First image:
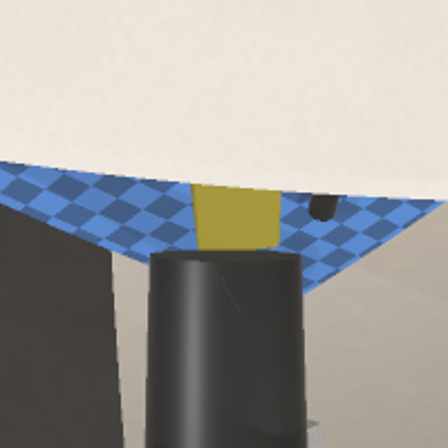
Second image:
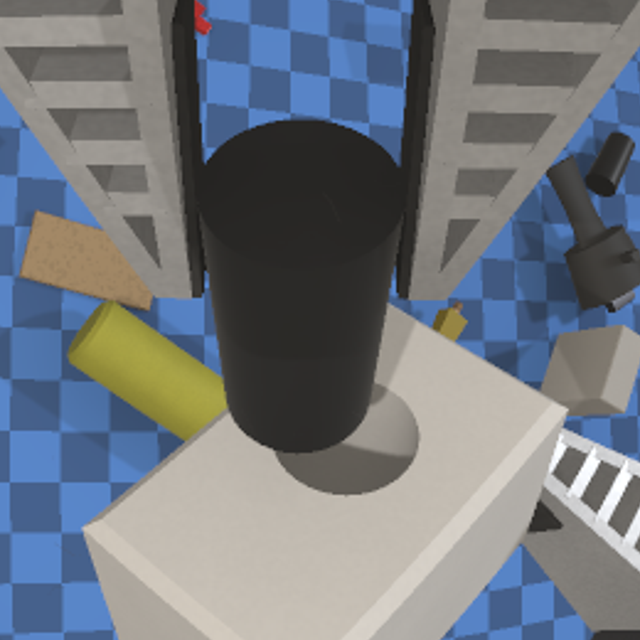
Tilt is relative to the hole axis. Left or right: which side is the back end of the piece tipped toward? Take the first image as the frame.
Right
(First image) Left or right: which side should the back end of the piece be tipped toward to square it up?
Left
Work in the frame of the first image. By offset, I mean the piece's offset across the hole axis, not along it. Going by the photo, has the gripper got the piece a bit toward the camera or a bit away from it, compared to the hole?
A bit away from the camera, 3.7 mm.
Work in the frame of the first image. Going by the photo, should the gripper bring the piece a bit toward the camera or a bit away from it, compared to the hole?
A bit toward the camera, 3.7 mm.
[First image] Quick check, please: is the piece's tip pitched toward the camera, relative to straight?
No
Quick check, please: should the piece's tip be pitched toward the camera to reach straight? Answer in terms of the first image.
Yes
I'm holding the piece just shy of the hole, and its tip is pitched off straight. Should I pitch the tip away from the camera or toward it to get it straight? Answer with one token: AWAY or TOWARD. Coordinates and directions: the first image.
TOWARD
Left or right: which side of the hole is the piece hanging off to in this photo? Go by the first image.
right
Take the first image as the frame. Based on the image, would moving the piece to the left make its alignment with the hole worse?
No
